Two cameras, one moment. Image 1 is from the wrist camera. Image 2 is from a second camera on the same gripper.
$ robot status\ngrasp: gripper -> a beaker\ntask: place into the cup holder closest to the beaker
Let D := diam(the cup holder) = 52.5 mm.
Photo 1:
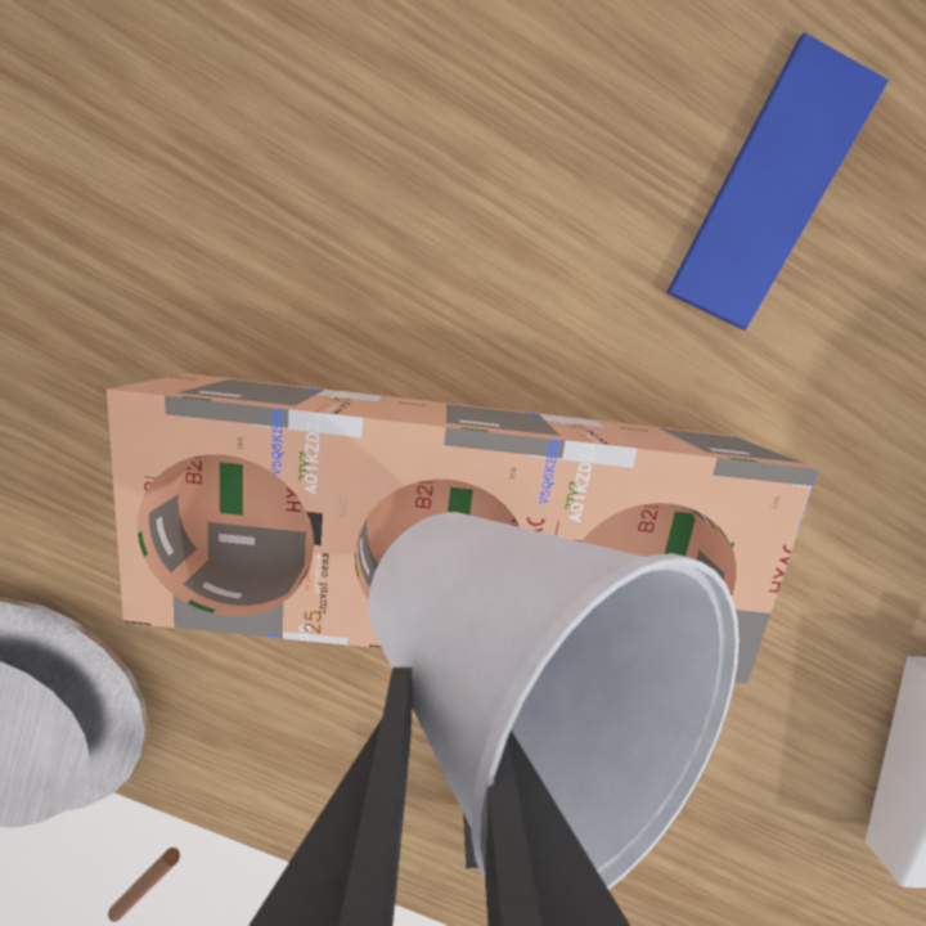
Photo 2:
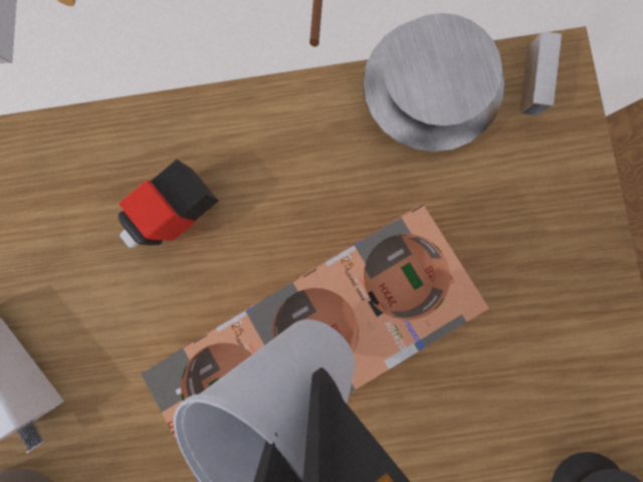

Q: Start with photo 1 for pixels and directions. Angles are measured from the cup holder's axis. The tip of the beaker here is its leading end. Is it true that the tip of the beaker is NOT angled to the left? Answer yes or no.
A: no
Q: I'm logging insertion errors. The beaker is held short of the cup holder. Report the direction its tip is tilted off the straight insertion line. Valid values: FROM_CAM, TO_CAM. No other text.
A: FROM_CAM
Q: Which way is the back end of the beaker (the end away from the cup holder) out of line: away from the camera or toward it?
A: Toward it
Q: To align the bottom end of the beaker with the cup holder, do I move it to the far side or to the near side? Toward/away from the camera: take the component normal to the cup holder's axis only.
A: far side
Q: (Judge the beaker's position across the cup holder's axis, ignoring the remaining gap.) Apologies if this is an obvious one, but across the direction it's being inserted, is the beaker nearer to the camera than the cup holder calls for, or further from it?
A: nearer
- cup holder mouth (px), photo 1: (441, 561)
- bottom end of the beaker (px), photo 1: (440, 586)
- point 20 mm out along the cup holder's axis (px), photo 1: (439, 596)
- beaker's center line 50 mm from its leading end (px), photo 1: (591, 705)
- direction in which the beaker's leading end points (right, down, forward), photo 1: [-0.53, -0.20, 0.82]
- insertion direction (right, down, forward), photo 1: [0.00, -0.27, 0.96]
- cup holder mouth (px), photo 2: (315, 331)
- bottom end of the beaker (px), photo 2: (318, 353)
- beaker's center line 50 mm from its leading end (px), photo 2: (255, 449)
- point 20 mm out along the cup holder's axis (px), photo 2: (313, 342)
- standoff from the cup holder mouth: 0.0237 m
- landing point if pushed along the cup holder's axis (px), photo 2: (320, 338)
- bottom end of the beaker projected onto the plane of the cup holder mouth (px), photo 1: (441, 546)
